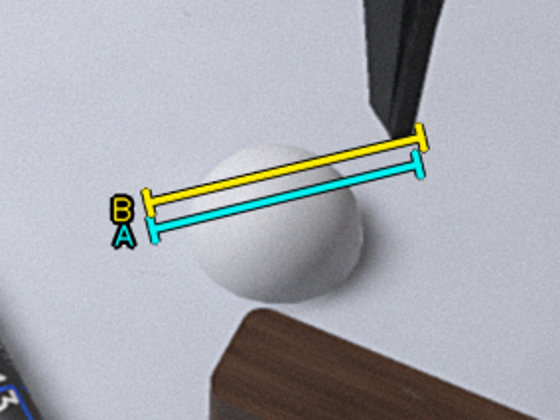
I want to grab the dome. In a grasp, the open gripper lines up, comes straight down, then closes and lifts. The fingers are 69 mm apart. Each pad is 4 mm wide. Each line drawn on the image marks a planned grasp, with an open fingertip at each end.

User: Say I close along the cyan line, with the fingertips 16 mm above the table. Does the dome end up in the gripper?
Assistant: No
